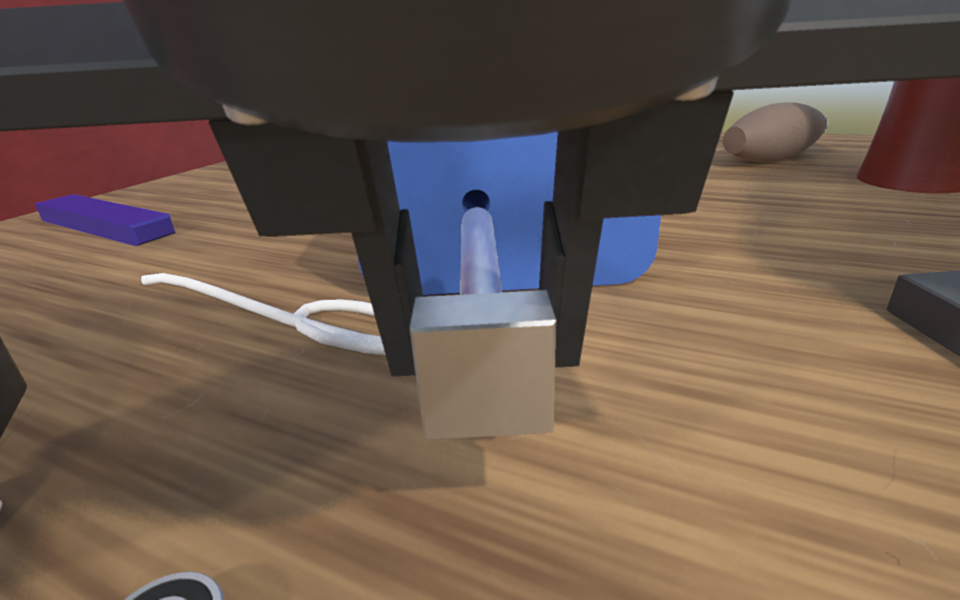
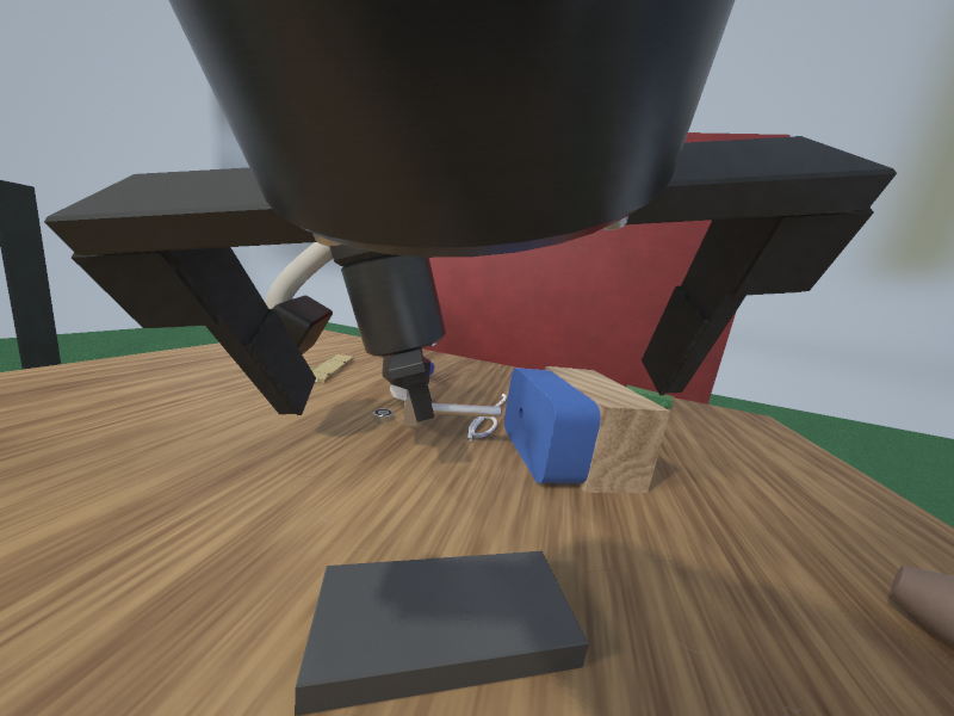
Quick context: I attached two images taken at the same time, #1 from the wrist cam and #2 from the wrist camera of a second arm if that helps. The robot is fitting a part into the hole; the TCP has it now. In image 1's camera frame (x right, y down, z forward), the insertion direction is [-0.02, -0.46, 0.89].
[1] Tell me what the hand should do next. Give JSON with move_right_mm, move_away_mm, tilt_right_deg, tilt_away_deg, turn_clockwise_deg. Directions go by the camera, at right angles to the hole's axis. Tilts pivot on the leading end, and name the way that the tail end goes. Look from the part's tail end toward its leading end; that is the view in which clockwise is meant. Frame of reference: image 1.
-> {"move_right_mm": 0.0, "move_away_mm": 0.0, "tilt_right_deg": 0, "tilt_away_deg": 0, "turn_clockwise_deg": 0}
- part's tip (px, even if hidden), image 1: [477, 221]
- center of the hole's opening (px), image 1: [476, 203]
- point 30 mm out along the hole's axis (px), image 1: [478, 236]
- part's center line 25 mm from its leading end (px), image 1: [478, 255]
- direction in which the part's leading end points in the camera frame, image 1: [-0.02, -0.46, 0.89]
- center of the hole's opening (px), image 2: [521, 413]
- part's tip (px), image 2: [500, 412]
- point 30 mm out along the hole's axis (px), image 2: [485, 411]
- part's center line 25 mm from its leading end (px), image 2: [470, 410]
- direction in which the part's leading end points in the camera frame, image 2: [0.97, 0.08, 0.21]
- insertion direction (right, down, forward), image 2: [0.97, 0.08, 0.21]
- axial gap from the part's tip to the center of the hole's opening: 17.7 mm
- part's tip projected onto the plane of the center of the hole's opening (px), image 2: [521, 413]
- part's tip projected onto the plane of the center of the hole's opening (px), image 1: [476, 203]
